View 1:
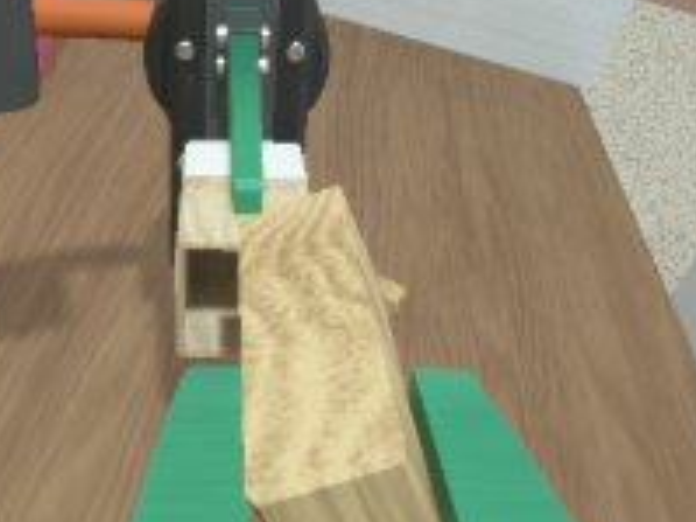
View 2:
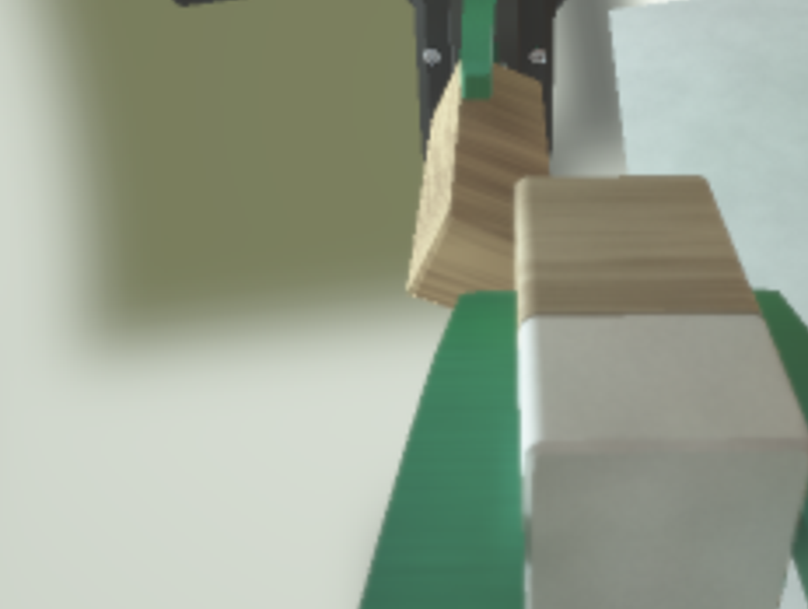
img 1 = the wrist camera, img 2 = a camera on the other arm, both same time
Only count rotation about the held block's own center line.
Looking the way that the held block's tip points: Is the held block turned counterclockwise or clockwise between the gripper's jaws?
counterclockwise
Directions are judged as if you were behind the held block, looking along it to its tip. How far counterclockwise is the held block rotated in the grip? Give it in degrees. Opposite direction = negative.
24.2
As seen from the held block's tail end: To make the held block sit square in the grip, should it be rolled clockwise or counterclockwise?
clockwise
